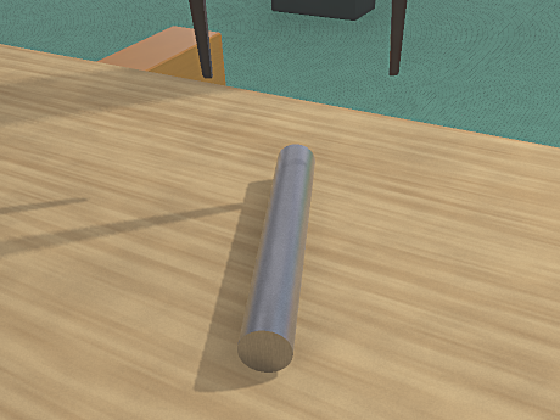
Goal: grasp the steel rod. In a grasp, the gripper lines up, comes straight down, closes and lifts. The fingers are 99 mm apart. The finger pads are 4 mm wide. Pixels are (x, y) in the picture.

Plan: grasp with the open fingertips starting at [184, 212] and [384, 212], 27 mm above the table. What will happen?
The fingers miss it, and close on air.
